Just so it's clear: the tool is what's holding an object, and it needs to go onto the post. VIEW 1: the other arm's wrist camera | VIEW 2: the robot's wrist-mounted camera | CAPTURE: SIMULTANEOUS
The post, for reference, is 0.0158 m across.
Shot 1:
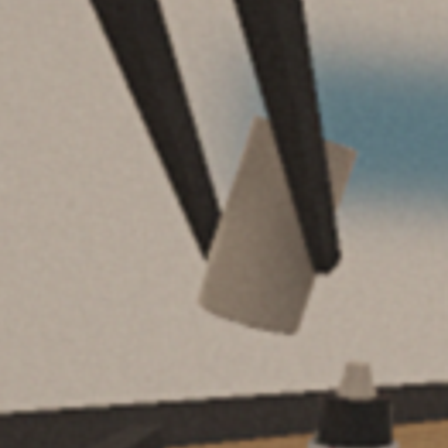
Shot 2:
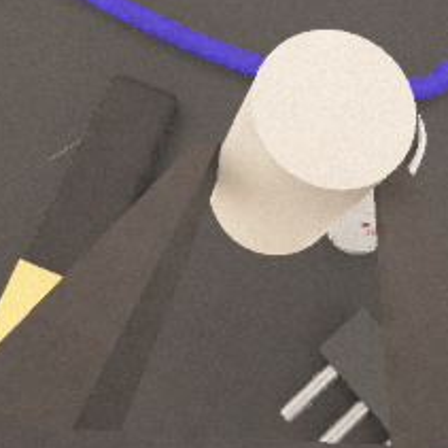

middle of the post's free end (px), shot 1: (358, 363)
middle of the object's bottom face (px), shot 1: (247, 316)
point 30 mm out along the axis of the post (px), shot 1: (366, 212)
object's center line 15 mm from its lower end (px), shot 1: (271, 242)
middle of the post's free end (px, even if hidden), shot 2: (380, 114)
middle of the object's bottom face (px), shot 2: (274, 189)
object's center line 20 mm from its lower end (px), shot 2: (303, 149)
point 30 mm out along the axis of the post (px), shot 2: (392, 58)
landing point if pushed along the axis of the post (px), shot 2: (277, 198)
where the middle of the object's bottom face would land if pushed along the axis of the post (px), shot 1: (245, 360)
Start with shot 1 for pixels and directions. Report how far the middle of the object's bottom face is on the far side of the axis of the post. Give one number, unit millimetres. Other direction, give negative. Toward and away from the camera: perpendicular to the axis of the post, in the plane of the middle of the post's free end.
-3
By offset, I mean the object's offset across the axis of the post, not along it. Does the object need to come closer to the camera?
No.
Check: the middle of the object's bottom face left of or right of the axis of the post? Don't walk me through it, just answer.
left
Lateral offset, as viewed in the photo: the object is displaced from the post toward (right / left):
Left
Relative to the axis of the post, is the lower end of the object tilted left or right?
left
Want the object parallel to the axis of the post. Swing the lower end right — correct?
yes
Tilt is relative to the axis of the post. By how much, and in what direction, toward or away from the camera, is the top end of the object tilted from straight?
3° toward the camera
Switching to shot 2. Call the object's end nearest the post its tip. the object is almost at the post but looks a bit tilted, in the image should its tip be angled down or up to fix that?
its tip should be angled up.
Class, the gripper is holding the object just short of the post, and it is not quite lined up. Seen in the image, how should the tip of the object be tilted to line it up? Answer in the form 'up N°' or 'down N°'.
up 5°
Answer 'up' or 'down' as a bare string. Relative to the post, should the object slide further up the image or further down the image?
up
